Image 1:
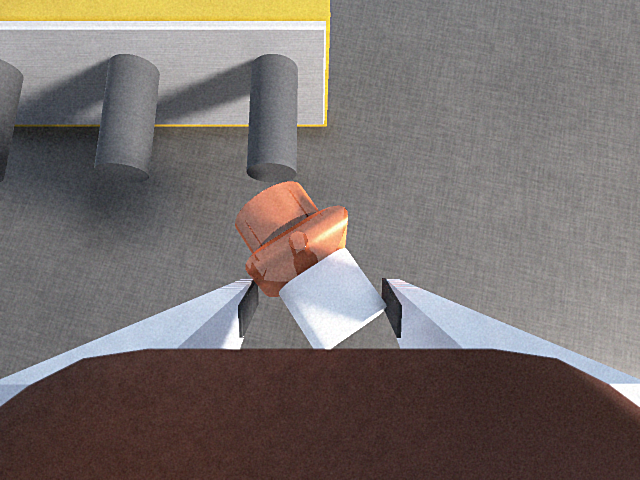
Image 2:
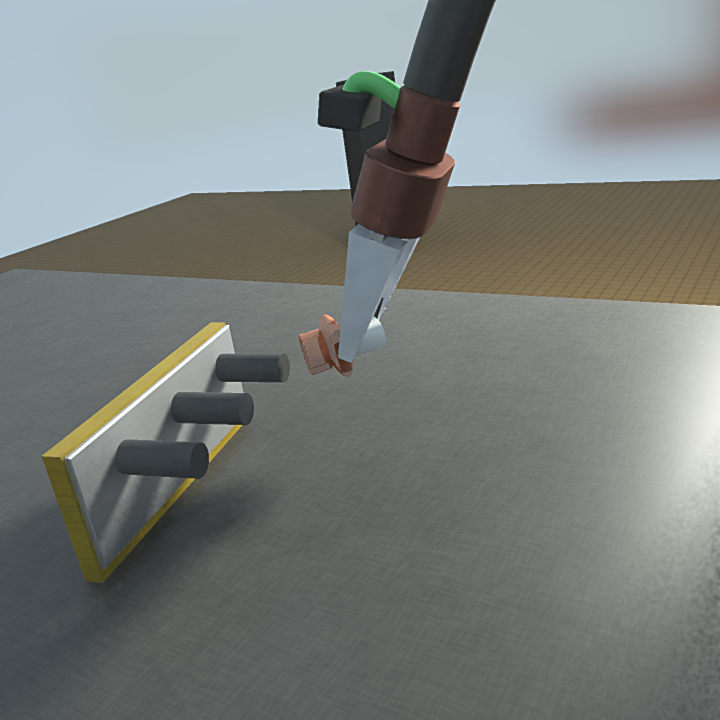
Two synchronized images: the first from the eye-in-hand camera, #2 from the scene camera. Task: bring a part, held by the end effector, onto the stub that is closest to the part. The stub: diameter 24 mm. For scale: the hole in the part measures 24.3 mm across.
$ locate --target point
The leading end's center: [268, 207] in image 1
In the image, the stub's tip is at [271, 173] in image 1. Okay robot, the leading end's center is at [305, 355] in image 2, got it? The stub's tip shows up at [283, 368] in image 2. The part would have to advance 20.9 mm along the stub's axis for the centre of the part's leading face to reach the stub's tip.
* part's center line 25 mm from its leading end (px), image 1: [299, 251]
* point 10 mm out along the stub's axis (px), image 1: [271, 193]
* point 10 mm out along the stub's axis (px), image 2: [295, 368]
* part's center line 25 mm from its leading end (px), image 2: [334, 345]
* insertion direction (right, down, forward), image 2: [-0.95, 0.00, 0.32]
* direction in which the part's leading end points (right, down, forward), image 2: [-0.93, 0.31, -0.17]
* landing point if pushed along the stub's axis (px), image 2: [281, 355]
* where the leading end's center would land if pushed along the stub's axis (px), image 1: [270, 163]
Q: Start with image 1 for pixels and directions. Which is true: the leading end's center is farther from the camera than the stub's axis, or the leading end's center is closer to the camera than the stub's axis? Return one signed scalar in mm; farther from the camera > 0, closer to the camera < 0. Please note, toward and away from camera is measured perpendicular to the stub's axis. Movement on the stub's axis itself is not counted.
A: -11.2
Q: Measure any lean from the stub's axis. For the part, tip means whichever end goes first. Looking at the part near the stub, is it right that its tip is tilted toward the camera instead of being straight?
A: No
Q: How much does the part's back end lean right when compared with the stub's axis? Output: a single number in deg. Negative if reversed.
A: 32
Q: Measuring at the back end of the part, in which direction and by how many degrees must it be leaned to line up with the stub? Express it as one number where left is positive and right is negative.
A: +32°
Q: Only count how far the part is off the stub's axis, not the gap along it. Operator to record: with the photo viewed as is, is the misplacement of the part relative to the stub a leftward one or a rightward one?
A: Leftward
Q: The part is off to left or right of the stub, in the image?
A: Left
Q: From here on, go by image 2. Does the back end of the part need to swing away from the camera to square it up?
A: No
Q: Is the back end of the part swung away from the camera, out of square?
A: Yes
